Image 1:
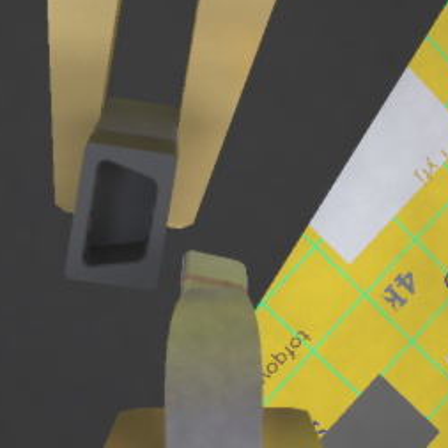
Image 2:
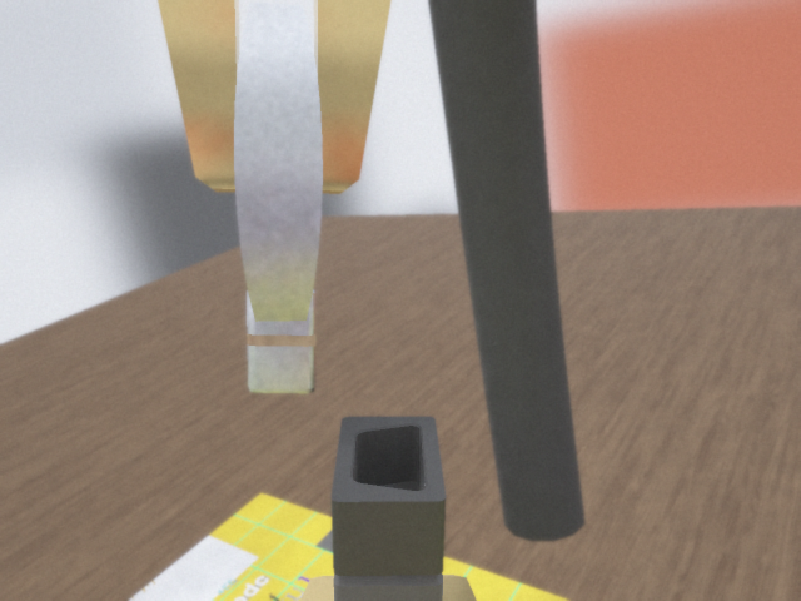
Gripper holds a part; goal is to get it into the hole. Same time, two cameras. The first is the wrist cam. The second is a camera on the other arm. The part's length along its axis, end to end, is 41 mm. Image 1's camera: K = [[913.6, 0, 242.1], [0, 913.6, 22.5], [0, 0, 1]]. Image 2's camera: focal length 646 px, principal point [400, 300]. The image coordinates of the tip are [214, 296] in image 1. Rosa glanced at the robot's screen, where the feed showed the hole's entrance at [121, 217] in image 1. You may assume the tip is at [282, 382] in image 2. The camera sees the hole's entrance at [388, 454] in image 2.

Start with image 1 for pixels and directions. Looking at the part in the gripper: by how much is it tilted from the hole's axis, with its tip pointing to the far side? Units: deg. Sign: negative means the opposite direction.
-13
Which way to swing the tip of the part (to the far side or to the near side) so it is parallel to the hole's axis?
far side
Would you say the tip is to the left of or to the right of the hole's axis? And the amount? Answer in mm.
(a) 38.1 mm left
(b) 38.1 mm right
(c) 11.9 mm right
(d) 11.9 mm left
c
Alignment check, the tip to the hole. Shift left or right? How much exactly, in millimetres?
left, 11.9 mm
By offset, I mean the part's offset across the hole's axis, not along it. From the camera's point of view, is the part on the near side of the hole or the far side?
The far side.
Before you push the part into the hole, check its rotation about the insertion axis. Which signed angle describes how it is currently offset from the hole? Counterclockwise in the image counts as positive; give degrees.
+9°
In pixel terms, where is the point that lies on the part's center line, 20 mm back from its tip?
[213, 415]
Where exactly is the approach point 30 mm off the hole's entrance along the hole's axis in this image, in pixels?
[99, 309]
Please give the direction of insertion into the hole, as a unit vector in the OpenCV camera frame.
[-0.07, -0.07, 1.00]
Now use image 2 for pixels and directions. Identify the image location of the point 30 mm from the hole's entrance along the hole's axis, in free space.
[388, 187]
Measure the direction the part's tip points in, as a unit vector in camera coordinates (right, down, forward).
[0.00, 1.00, 0.09]
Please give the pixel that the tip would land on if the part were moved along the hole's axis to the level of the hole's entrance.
[284, 426]
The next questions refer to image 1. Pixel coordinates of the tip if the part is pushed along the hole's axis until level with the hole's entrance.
[212, 279]
